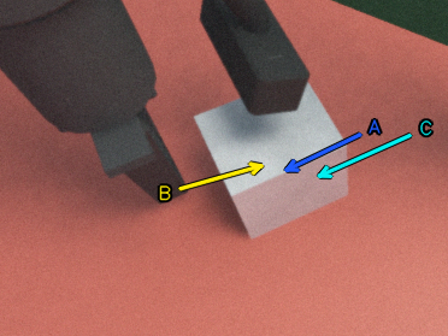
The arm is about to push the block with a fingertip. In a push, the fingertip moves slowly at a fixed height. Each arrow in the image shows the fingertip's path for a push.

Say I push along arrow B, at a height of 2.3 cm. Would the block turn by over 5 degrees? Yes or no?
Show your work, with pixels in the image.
The push goes from (180, 188) to (261, 165).
In the image, it goes mostly right.
The center of mass is at (276, 158). Projected to the push's height, it's at (277, 162).
The push's line passes through the center of mass.
Pushing right, through the center of mass, slides it with almost no turn.
Answer: No
